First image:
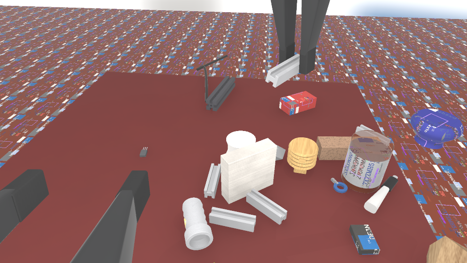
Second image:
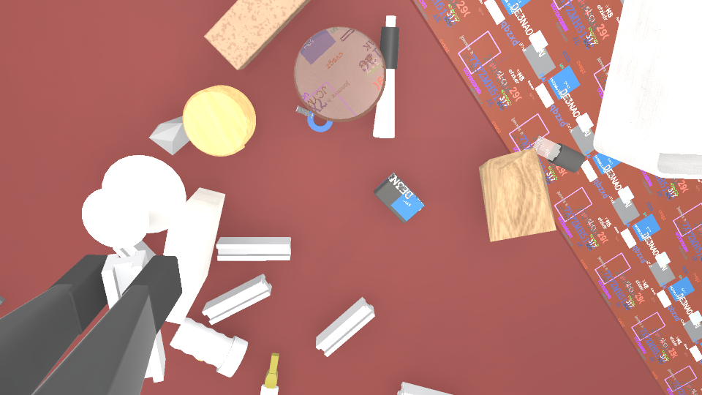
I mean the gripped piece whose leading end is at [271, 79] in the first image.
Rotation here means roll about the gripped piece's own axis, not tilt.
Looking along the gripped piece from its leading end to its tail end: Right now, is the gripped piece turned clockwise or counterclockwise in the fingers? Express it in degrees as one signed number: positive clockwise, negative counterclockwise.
18
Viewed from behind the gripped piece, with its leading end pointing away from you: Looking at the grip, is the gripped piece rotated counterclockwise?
Yes
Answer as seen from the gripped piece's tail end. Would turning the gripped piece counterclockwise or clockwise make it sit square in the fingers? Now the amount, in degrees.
Clockwise, 18 degrees
